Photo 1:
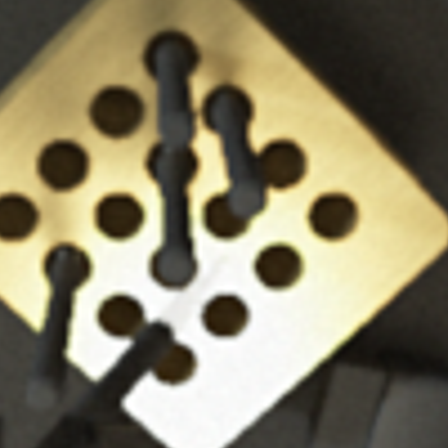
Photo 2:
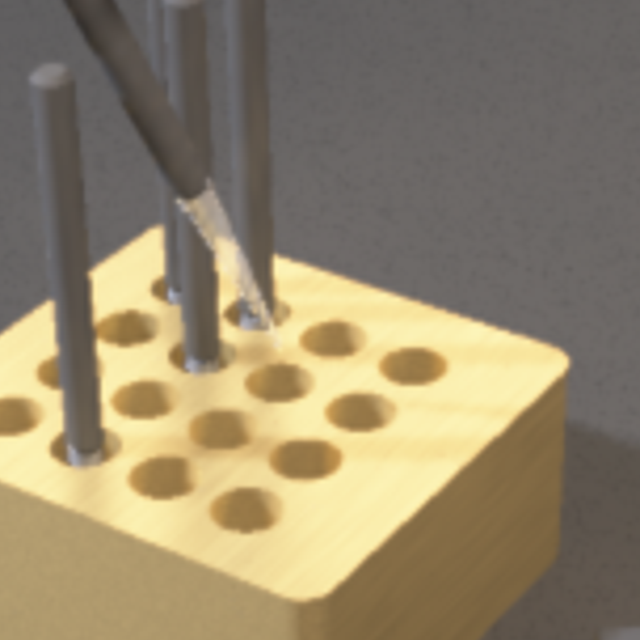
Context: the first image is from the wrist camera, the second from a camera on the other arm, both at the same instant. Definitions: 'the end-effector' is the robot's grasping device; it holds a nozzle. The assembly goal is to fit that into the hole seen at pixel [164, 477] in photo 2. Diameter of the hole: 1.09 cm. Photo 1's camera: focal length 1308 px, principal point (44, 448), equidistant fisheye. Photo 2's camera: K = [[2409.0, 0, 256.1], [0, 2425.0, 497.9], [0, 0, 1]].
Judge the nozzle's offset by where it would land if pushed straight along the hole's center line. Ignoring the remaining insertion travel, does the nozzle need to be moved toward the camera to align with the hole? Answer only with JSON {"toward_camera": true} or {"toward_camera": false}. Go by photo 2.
{"toward_camera": true}
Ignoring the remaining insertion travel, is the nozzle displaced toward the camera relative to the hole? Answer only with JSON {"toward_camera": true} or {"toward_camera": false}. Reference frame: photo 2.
{"toward_camera": false}
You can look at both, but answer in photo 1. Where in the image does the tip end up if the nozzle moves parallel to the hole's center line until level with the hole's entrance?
(222, 241)
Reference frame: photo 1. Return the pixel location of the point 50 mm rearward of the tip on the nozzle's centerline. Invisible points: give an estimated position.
(117, 383)
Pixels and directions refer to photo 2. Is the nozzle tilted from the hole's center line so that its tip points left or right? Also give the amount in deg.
Right, 21.3°
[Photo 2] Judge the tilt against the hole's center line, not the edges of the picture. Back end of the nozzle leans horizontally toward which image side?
Left
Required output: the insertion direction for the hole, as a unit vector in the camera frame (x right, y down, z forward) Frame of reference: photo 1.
[0.08, -0.46, 0.89]
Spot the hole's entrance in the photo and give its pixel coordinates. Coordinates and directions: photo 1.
(121, 316)
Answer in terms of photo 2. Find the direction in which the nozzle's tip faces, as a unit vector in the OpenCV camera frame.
[0.39, 0.65, 0.66]
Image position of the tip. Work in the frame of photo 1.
(225, 257)
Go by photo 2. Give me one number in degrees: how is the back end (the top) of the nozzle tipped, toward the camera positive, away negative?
+8.6°
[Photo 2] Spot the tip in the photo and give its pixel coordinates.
(279, 346)
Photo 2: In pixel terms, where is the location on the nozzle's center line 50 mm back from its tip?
(136, 86)
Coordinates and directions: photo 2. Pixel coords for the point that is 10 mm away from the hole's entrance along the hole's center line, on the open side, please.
(160, 419)
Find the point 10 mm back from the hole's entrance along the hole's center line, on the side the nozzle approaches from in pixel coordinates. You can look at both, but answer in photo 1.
(120, 335)
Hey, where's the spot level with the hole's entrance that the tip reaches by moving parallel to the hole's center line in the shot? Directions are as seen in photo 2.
(281, 401)
